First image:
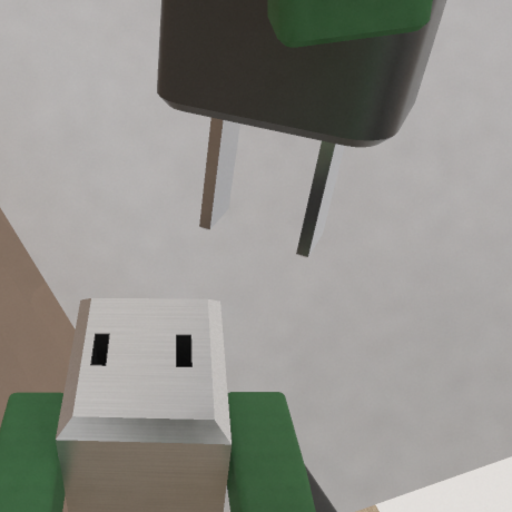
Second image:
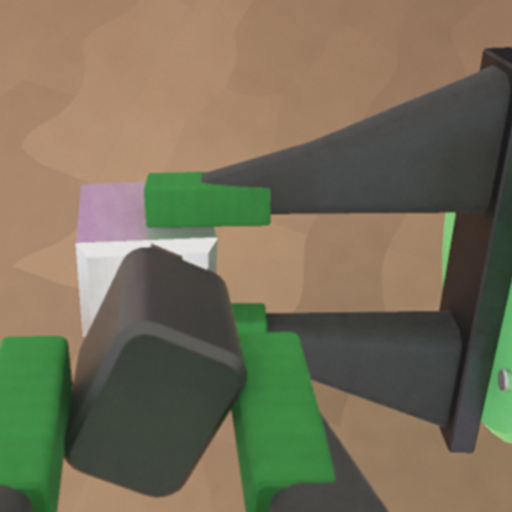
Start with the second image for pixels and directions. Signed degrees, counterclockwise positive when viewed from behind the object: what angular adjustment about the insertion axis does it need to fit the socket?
+25
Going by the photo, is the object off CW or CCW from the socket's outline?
It's off 25° CW.
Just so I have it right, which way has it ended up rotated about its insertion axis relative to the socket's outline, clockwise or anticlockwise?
Clockwise
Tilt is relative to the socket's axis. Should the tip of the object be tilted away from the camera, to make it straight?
No
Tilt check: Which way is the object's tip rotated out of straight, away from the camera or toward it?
The tip is rotated 3° away from the camera.
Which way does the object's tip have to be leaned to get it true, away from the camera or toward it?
Toward
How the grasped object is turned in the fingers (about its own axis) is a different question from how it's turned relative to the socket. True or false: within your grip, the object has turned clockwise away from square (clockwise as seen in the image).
True
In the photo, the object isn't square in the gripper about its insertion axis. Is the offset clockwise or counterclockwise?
Clockwise
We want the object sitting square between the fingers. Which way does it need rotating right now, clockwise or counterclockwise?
It needs rotating counterclockwise, by 25°.
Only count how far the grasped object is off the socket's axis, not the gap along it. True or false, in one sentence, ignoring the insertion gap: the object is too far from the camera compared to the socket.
False, it is not too far from the camera.
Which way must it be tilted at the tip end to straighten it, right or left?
left
